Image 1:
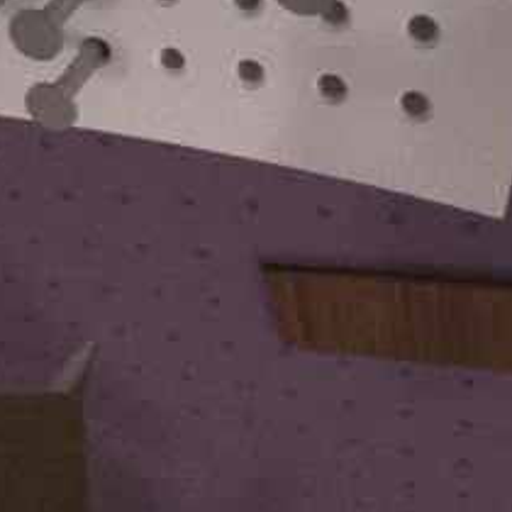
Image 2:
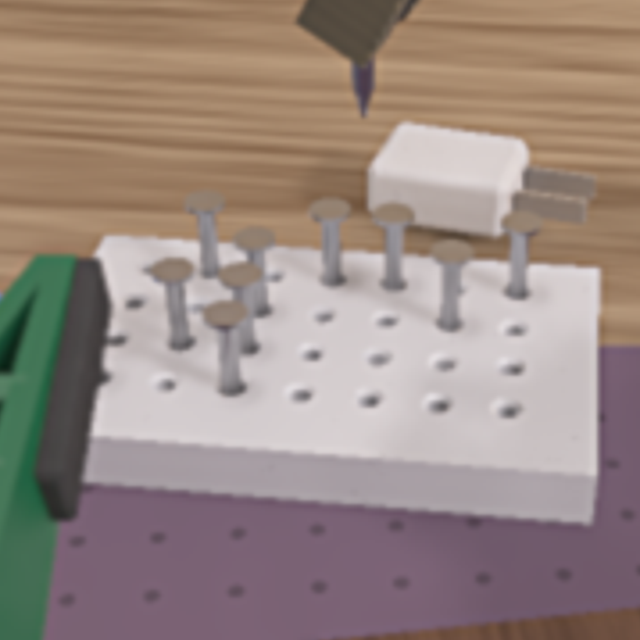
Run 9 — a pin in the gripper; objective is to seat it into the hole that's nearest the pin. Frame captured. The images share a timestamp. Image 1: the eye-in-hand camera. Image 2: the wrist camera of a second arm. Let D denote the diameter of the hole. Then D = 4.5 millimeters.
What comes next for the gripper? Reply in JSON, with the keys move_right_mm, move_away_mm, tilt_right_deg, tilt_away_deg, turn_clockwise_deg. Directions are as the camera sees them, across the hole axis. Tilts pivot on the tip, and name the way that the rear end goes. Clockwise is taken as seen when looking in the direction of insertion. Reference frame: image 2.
{"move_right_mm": 0.1, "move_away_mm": 0.0, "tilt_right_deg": 0, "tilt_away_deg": 0, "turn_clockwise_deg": 0}
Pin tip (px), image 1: (93, 340)
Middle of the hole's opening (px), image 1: (247, 73)
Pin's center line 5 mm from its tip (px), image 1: (75, 371)
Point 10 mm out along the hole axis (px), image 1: (228, 106)
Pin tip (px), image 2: (363, 117)
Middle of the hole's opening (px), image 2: (368, 397)
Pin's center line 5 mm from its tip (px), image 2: (363, 90)
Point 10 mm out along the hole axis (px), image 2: (367, 356)
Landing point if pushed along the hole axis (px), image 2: (367, 397)
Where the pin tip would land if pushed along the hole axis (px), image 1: (246, 73)
